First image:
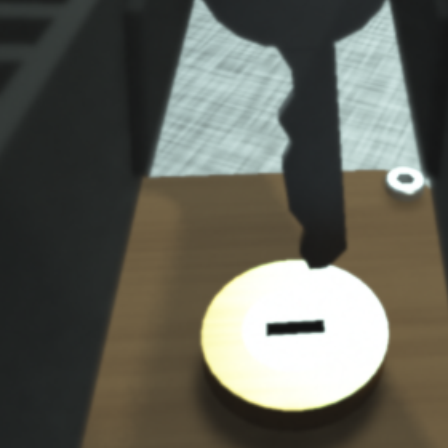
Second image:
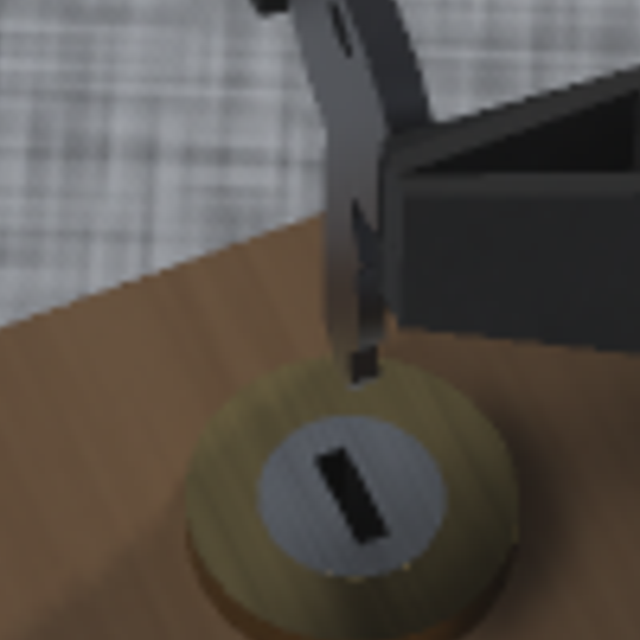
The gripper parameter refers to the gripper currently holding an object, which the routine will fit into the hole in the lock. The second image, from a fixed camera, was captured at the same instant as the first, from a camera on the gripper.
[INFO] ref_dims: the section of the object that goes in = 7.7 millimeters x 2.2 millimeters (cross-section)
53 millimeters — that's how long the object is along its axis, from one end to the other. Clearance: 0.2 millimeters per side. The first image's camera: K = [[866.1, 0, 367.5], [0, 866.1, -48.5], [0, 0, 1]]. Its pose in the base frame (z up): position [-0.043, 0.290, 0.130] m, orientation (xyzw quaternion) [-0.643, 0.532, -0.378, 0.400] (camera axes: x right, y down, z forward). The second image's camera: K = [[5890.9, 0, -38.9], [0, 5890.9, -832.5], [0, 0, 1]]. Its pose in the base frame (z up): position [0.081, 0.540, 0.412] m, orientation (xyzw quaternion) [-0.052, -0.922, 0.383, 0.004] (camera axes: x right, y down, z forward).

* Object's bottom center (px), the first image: (317, 264)
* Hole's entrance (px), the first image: (295, 328)
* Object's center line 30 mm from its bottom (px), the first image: (302, 54)
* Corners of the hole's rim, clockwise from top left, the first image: (264, 321), (325, 318), (326, 334), (265, 337)
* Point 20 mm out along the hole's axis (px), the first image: (299, 207)
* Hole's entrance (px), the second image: (351, 496)
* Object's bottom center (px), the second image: (354, 373)
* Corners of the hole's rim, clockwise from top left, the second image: (312, 458), (345, 446), (391, 534), (358, 546)
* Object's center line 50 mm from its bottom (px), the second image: (363, 13)
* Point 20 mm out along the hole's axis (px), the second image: (355, 341)
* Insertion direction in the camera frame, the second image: [0.03, 0.71, 0.71]
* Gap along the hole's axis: 12 mm
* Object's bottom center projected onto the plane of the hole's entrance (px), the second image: (352, 464)
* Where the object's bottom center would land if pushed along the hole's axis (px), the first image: (314, 334)
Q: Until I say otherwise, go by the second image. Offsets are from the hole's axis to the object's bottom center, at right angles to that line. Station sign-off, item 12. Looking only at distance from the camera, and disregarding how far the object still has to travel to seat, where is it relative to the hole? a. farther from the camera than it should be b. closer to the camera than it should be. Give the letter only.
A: a
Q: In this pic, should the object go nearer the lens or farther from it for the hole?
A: Nearer
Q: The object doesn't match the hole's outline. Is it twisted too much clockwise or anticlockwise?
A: clockwise
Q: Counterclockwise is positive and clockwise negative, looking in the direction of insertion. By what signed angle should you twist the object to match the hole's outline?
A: +4°
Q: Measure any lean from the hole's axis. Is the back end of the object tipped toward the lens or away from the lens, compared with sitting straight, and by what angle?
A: Toward the lens, 6°
